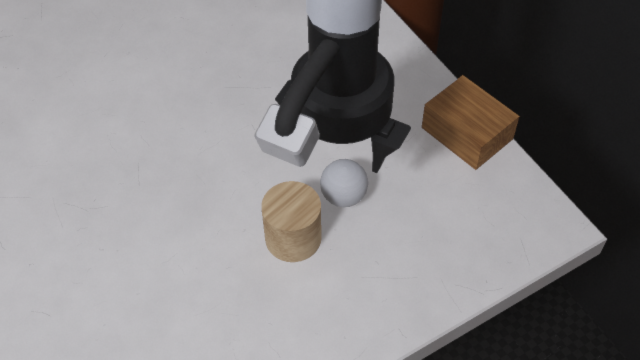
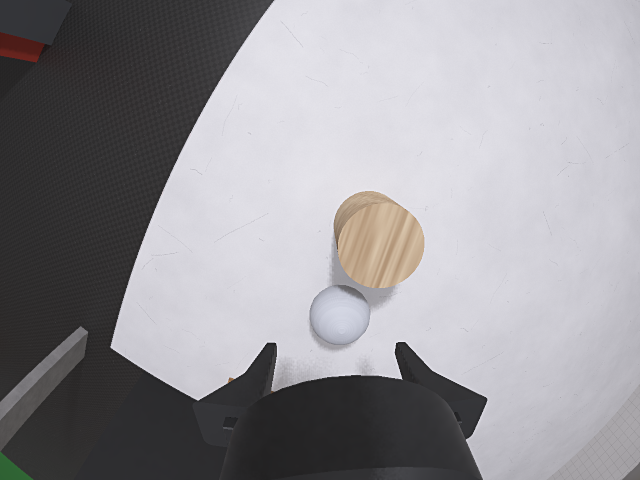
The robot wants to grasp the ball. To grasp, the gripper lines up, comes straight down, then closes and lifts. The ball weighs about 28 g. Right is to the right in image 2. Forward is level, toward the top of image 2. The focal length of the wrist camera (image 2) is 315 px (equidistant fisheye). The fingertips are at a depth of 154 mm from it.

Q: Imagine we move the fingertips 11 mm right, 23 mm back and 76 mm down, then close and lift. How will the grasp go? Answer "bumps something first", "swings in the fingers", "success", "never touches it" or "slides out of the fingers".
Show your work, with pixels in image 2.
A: Open fingertips: (305, 314) and (384, 314)
Their height above the table: 17 mm
Way in: clear.
The fingers overlap it by 28 mm from their tips.
Width at the pads: 43 mm
Once gripped, the pads press on it head-on.
Weight: about 28 g
Center of mass: (339, 314), 3 mm horizontally from the middle of where it's gripped
The pads can hold that.
Answer: success
